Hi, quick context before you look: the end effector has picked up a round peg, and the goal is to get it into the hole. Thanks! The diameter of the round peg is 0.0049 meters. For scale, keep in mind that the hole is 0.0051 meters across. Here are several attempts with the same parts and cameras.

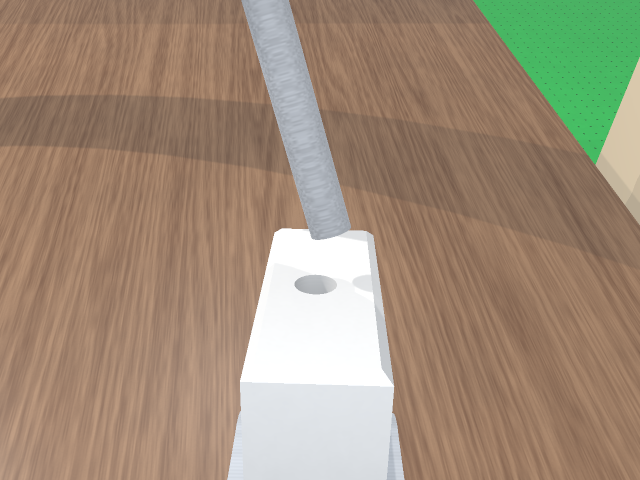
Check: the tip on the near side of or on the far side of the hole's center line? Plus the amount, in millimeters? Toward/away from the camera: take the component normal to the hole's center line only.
1.6 mm to the far side
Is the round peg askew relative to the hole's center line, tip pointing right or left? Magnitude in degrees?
16.9° right
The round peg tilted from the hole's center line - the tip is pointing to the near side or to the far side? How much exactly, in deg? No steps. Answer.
7.1° to the near side
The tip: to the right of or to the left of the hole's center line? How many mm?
1.7 mm right
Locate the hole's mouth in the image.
(315, 284)
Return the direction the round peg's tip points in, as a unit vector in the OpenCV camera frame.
[0.27, 0.93, 0.27]

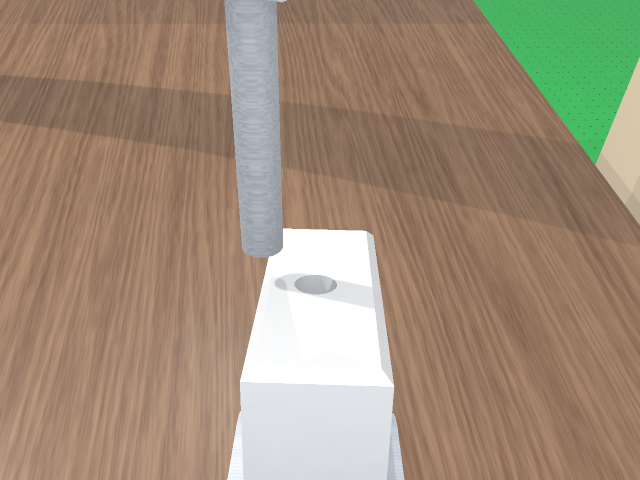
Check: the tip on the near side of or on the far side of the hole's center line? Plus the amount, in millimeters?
1.6 mm to the far side
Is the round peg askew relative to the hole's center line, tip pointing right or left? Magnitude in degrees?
1.1° right
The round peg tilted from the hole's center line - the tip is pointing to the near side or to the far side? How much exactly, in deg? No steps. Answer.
10.0° to the far side
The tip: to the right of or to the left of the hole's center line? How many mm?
6.3 mm left
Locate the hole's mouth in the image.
(315, 284)
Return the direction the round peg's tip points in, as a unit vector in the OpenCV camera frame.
[-0.01, 0.83, 0.55]

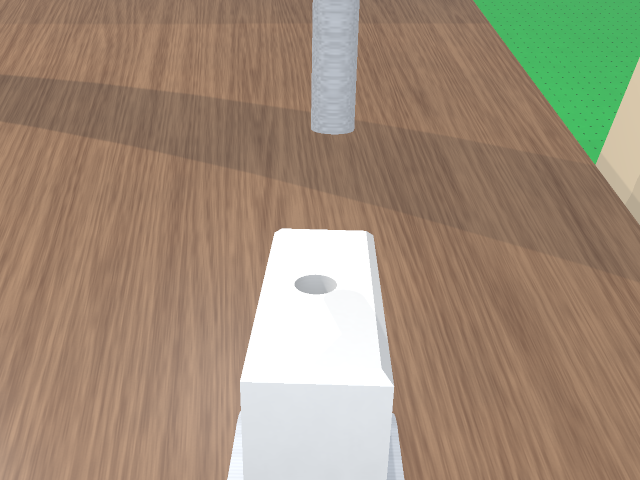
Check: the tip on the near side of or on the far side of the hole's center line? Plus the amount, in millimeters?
3.2 mm to the far side
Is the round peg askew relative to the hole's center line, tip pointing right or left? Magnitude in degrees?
0.0°
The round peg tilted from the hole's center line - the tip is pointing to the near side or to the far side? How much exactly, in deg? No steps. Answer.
0.0°
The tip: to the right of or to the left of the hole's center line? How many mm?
1.5 mm right
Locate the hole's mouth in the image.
(315, 284)
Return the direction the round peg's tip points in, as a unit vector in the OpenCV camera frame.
[-0.02, 0.92, 0.40]

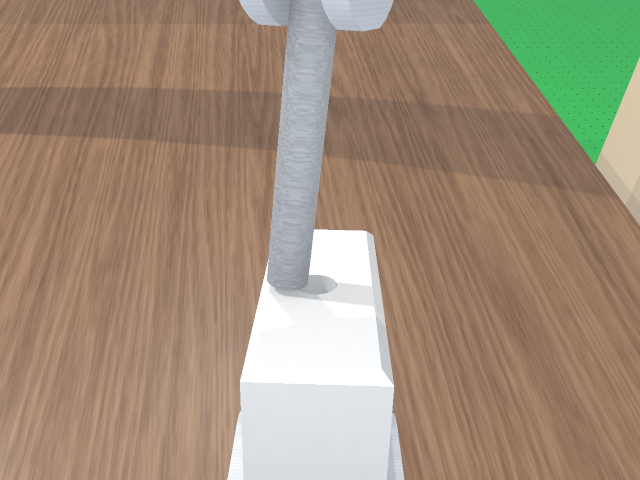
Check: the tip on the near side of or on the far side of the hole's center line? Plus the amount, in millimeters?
0.5 mm to the near side
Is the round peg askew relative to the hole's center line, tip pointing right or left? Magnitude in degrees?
5.0° left
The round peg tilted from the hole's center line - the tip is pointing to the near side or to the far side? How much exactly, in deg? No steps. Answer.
1.7° to the far side
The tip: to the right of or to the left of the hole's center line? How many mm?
3.4 mm left
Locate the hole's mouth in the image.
(315, 284)
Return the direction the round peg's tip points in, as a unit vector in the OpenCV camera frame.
[-0.11, 0.90, 0.42]

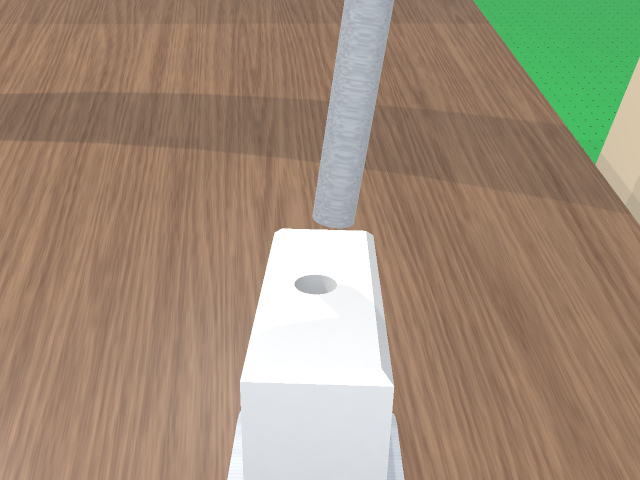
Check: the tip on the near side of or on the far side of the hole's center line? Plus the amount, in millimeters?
0.8 mm to the far side
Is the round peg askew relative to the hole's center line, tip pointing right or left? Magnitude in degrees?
7.0° left
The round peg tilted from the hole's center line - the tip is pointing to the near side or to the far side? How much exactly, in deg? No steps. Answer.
1.8° to the far side
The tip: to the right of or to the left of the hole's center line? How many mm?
1.9 mm right
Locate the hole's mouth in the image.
(315, 284)
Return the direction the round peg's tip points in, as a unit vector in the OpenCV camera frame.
[-0.14, 0.89, 0.42]

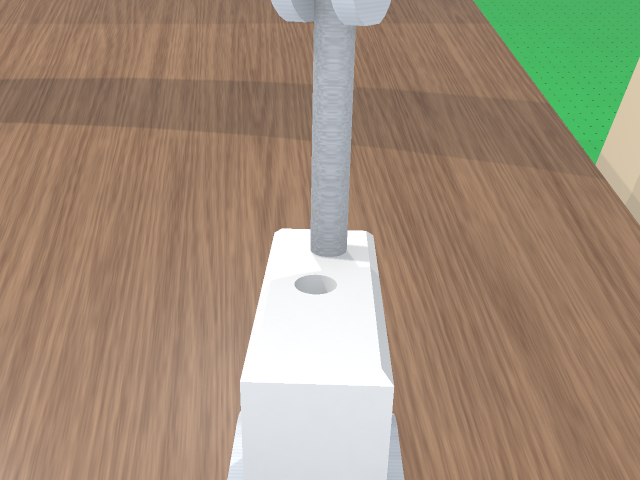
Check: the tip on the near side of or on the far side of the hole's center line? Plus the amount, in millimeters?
9.9 mm to the far side
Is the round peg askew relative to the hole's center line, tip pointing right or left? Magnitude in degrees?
0.0°
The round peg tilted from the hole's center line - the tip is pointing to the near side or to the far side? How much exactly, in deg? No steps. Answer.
0.2° to the near side
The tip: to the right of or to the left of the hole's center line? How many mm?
1.5 mm right
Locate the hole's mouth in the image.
(315, 284)
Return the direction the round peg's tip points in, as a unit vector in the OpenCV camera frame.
[-0.02, 0.92, 0.39]

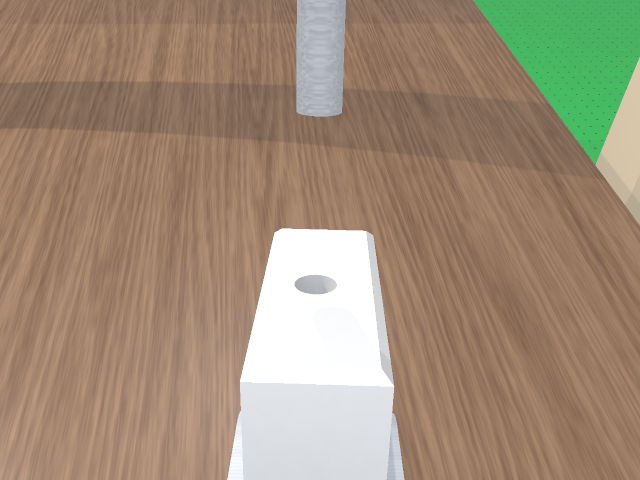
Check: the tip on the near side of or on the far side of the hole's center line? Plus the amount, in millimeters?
0.0 mm
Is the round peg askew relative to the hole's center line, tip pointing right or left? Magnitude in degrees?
0.0°
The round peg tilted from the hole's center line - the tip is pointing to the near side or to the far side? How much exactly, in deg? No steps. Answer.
0.0°
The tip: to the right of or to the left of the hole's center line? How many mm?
0.0 mm
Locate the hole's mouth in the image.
(315, 284)
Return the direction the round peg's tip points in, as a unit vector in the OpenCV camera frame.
[-0.02, 0.92, 0.40]

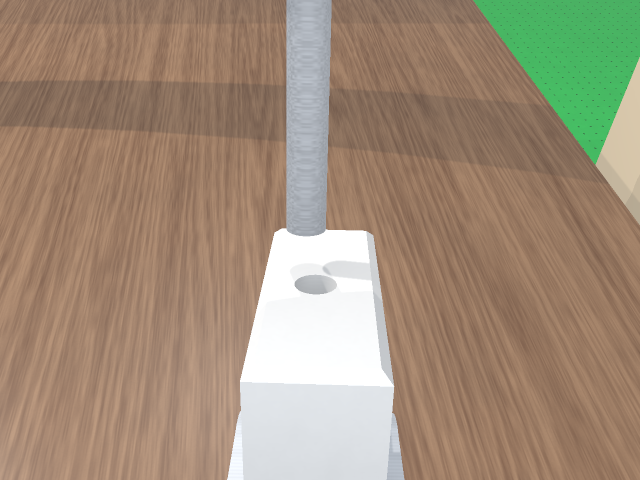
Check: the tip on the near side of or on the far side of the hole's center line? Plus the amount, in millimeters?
5.3 mm to the far side
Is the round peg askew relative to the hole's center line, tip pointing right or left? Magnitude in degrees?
0.0°
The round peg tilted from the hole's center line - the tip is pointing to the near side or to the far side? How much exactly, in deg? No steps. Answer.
0.0°
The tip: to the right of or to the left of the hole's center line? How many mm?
1.3 mm left
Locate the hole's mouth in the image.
(315, 284)
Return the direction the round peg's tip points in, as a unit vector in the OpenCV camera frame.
[-0.02, 0.92, 0.40]
